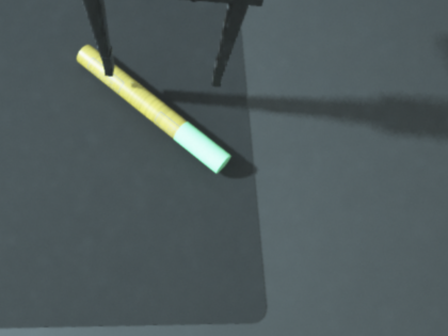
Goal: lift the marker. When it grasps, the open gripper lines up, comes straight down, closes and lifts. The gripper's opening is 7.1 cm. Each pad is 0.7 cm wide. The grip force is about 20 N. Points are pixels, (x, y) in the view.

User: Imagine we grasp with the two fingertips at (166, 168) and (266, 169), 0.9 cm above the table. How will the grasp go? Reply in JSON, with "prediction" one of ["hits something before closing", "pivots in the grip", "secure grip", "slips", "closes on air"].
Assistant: {"prediction": "slips"}
